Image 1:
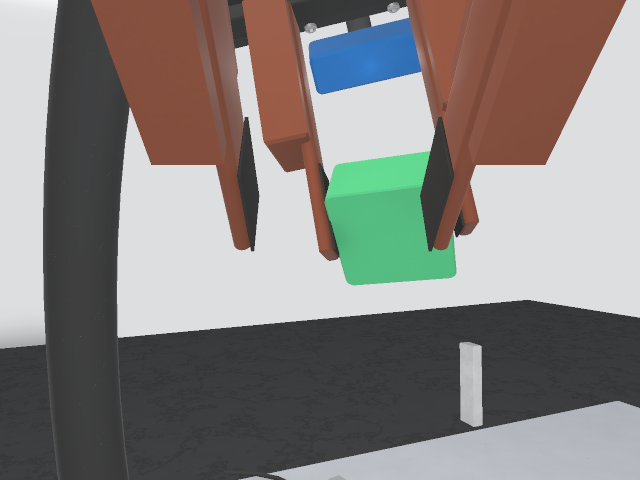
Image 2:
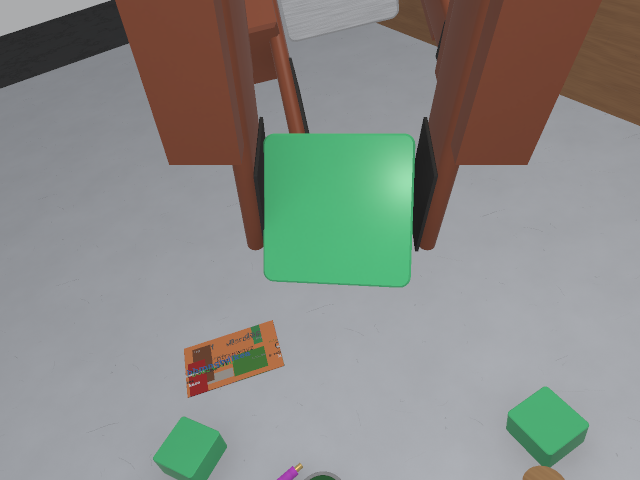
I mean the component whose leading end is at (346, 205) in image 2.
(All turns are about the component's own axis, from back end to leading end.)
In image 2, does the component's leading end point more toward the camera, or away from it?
away

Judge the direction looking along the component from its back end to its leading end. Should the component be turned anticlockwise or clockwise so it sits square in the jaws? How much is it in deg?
anticlockwise, 1 deg

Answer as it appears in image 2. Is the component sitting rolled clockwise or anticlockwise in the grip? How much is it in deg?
clockwise, 1 deg
